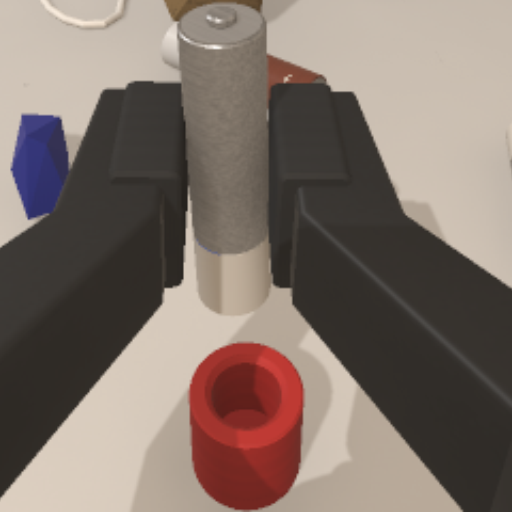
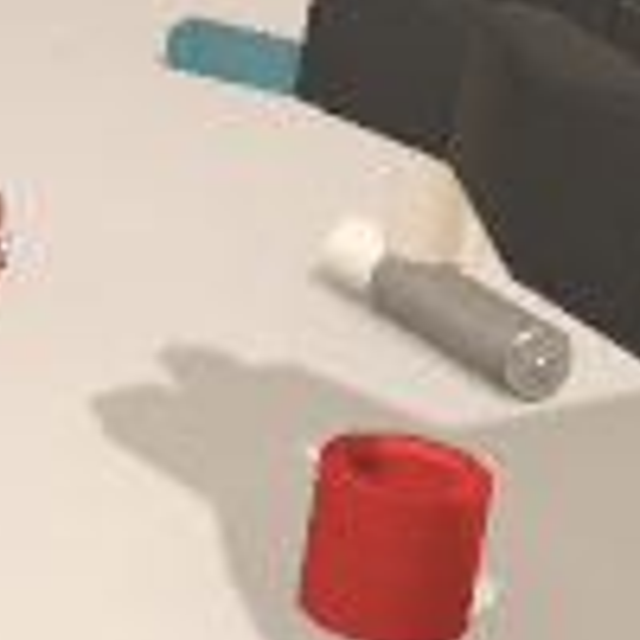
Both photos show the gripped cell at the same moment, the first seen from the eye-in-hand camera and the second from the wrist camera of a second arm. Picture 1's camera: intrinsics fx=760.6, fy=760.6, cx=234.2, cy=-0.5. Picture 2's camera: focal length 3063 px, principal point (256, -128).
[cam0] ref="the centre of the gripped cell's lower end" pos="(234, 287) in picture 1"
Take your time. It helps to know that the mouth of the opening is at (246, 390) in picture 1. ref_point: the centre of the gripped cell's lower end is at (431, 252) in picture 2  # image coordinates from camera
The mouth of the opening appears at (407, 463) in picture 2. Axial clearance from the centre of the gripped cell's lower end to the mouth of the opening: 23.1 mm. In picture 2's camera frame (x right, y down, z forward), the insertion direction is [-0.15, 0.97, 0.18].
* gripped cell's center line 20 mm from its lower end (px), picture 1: (229, 180)
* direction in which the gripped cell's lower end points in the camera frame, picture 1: [0.03, 0.88, 0.47]
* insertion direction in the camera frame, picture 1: [0.01, 0.88, 0.47]
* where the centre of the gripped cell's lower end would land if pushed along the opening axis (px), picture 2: (396, 466)
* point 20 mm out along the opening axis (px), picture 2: (437, 279)
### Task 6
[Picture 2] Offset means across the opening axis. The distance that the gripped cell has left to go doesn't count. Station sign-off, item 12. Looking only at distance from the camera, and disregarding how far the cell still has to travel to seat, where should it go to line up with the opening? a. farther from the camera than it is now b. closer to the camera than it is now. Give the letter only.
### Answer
a
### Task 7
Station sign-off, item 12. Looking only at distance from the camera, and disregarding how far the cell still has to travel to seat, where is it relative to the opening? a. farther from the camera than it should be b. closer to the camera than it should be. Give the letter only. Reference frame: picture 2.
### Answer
b
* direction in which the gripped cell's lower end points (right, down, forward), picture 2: [-0.13, 0.97, 0.20]
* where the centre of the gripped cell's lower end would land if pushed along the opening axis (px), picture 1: (234, 391)
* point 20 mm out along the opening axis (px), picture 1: (246, 301)
